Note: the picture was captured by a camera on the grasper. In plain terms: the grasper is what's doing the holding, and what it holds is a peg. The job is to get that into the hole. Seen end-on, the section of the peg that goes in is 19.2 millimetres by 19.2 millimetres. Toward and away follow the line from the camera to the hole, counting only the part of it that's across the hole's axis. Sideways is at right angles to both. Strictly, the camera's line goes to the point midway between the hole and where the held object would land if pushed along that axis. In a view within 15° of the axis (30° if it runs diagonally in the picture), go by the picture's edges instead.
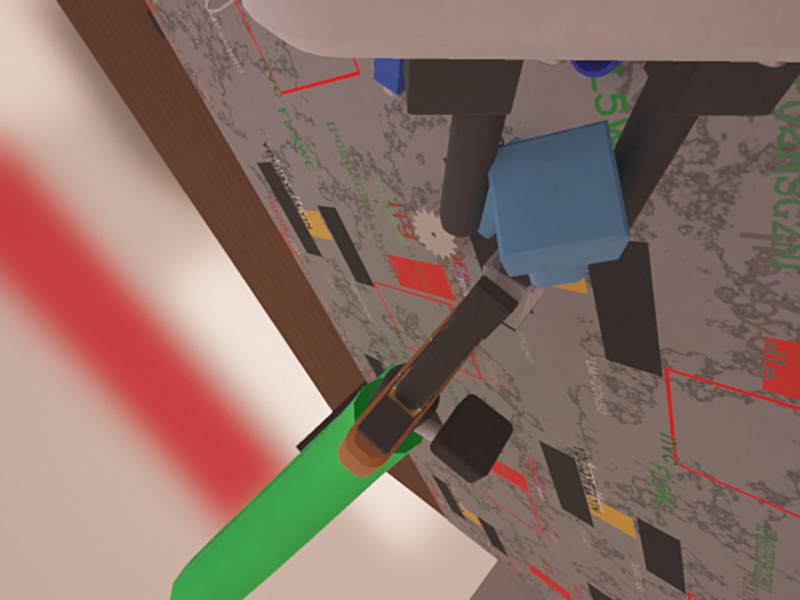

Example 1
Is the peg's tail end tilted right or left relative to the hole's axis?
Left
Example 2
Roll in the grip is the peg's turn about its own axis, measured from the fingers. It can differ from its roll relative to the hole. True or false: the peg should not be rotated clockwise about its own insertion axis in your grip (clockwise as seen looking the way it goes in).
False
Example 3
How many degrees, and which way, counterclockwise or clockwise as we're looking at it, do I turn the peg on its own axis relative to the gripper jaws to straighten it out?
5 degrees clockwise
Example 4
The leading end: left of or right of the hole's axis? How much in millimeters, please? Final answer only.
Right, 11.2 mm
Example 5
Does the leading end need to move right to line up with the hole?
No
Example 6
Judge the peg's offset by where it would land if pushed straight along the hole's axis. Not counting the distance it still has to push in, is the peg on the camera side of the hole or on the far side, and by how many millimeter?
On the camera side, 5.4 mm.
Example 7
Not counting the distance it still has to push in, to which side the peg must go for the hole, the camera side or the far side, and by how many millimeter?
To the far side, 5.4 mm.
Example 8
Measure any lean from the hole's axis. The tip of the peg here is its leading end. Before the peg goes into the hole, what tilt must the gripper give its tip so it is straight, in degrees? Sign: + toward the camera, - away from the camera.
+34°
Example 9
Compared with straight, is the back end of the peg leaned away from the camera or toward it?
Toward the camera
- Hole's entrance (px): (521, 262)
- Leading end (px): (554, 259)
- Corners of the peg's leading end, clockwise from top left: (524, 239), (577, 229), (586, 280), (531, 289)
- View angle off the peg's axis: 12°
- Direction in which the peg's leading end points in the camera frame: [0.31, 0.12, 0.94]
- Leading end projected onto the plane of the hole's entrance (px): (544, 282)
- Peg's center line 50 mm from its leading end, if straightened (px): (607, 145)
